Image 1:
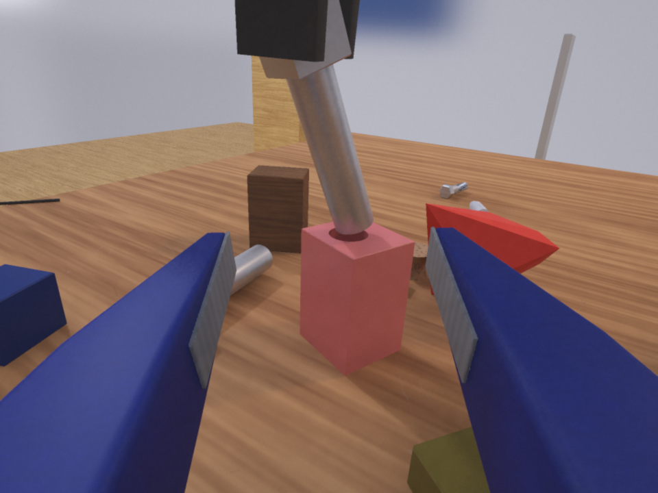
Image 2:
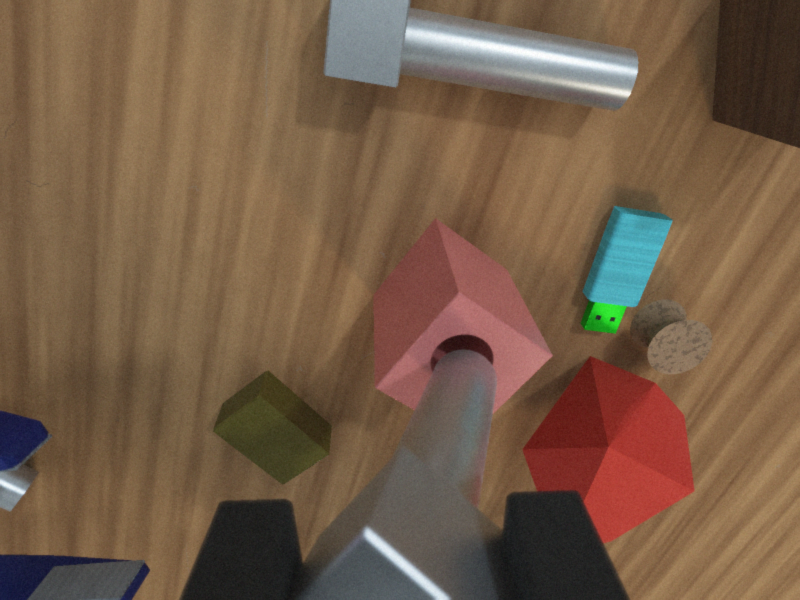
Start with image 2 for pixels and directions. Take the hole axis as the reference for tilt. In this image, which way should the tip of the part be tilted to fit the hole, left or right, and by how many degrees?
Left, 11 degrees
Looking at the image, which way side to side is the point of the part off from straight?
Right
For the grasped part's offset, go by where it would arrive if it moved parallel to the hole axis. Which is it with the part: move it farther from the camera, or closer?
Move it closer to the camera, 2.0 mm.
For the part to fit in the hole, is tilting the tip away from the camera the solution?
No
